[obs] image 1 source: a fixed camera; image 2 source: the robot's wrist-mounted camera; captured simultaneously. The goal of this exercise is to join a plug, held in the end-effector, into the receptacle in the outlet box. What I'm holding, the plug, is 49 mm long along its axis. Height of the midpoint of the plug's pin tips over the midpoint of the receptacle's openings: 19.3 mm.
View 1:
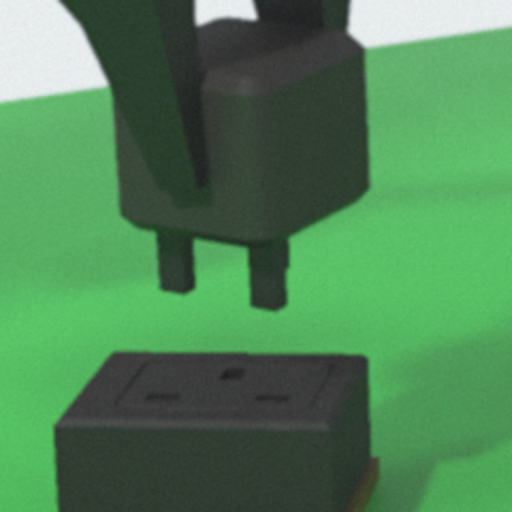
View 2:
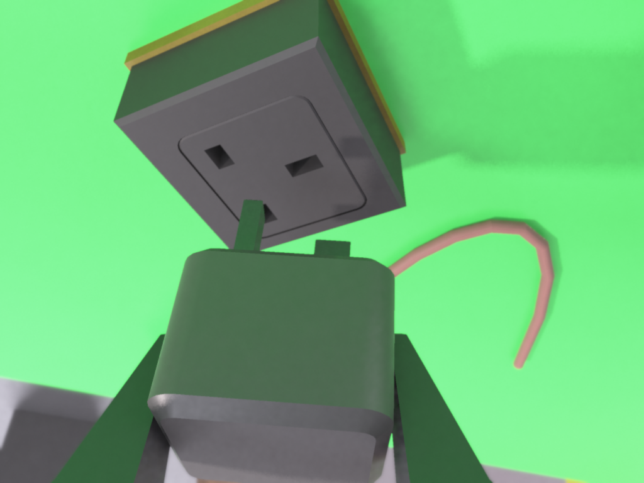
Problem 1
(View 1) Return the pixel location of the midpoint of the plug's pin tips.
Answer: (250, 285)

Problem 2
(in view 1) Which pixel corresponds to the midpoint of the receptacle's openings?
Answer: (226, 384)

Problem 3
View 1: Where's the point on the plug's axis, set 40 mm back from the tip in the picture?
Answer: (240, 92)

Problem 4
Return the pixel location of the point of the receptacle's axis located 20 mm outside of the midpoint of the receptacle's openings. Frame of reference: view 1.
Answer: (222, 287)

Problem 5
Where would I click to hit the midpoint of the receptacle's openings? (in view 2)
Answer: (276, 175)

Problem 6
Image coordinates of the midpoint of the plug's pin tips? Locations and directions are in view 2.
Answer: (300, 242)

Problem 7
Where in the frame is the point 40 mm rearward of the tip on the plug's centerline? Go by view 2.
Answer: (278, 409)

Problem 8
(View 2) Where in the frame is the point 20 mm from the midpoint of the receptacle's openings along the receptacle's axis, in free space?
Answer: (272, 237)

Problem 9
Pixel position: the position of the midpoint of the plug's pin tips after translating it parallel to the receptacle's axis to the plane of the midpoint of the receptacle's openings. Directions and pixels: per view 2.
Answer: (302, 182)

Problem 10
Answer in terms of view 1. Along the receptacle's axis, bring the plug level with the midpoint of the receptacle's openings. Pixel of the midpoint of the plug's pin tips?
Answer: (254, 378)

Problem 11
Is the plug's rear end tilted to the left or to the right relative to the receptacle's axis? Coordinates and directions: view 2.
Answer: Left

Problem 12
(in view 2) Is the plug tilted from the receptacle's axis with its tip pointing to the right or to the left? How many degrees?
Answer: Right, 4°

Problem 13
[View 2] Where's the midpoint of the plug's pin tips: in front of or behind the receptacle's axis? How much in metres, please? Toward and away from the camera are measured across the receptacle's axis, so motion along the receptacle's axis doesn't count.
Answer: Behind, 0.0020 m

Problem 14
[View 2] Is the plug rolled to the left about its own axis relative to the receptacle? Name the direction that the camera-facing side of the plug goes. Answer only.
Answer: No

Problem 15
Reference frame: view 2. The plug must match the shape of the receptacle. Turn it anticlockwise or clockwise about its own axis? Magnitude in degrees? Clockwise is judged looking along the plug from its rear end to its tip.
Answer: Anticlockwise, 25°

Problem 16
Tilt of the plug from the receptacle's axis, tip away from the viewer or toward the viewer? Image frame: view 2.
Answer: Toward

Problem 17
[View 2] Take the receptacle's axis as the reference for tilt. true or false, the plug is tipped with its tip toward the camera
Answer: true

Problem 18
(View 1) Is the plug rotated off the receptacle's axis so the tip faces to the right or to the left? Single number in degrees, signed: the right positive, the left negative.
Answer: 1

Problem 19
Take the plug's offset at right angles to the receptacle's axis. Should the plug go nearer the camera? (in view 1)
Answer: Yes

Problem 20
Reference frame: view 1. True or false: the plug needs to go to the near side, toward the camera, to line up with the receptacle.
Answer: True
